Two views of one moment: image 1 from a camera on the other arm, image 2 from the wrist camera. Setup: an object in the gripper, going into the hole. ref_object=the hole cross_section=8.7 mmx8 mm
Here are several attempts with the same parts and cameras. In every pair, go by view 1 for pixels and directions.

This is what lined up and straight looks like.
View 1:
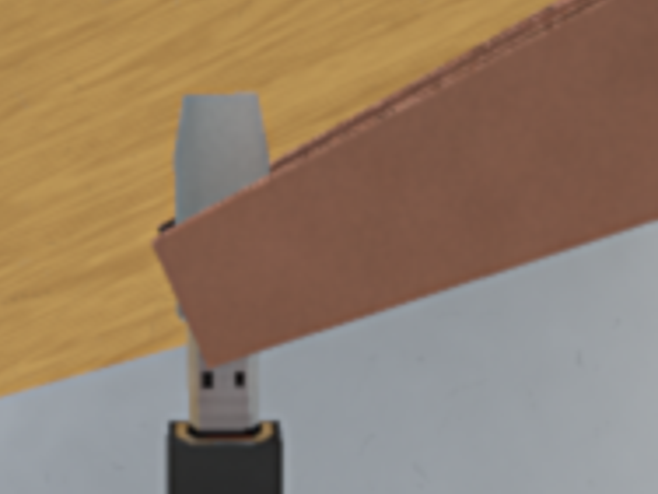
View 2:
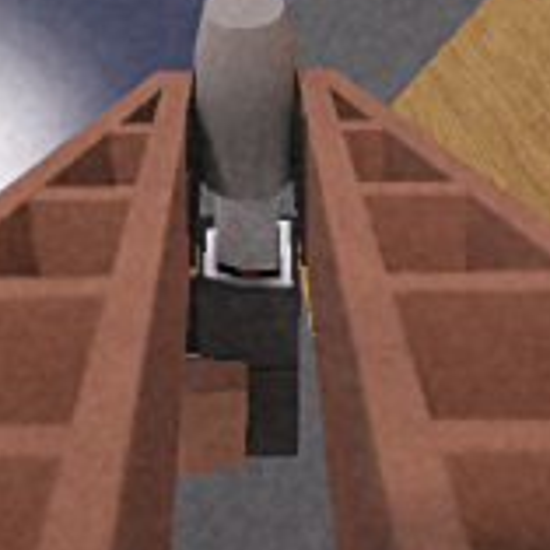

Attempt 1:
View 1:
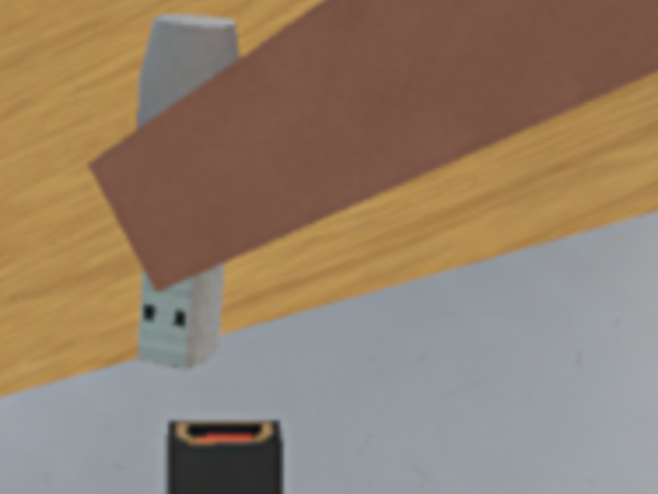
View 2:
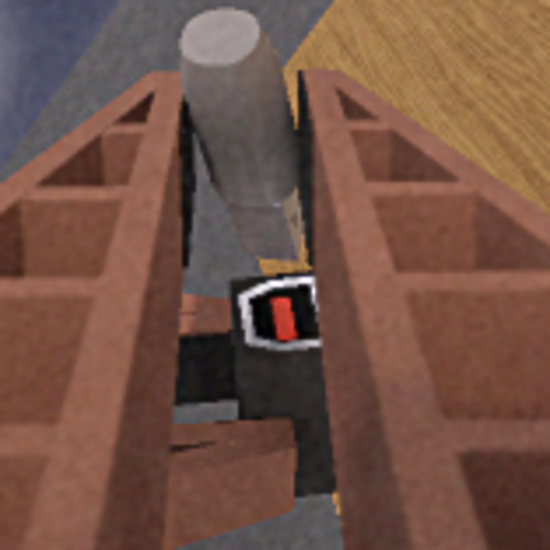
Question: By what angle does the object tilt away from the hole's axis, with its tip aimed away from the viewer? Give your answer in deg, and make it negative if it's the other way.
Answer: 8.8
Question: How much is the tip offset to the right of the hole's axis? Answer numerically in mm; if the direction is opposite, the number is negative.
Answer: -5.6
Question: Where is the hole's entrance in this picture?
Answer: (224, 432)
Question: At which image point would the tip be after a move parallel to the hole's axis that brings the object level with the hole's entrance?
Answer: (175, 432)
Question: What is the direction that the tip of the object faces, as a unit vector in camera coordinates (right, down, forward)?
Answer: [-0.07, 0.89, 0.44]

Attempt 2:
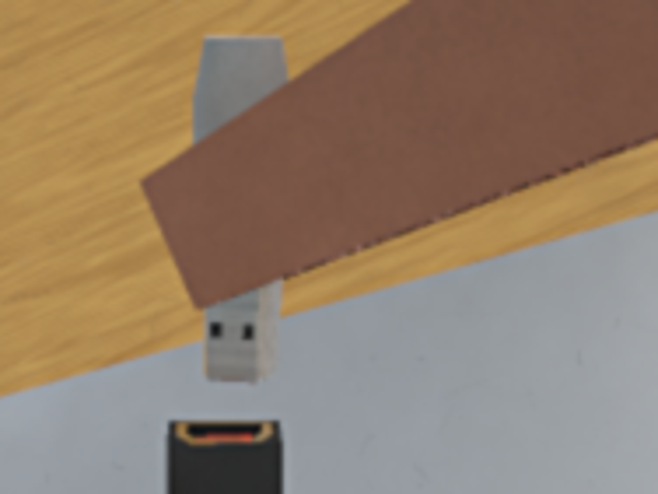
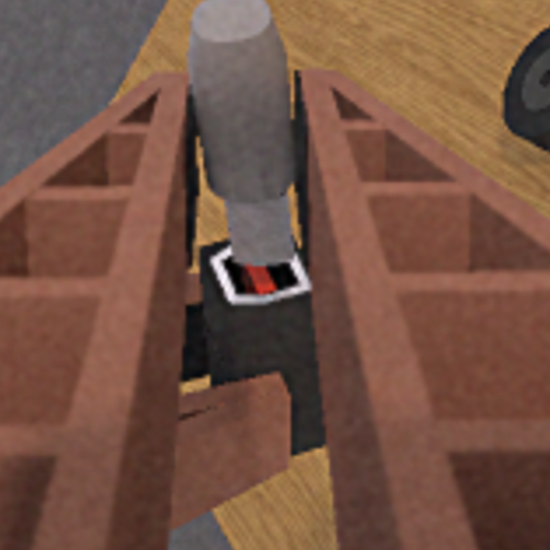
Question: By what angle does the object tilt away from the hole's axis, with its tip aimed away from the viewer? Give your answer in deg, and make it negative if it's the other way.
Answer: 3.2
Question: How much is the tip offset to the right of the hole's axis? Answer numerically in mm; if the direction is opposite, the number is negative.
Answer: 1.7
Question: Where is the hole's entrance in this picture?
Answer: (224, 432)
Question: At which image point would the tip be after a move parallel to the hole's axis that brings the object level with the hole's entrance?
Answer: (238, 432)
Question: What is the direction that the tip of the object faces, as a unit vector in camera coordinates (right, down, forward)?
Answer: [-0.01, 0.93, 0.36]
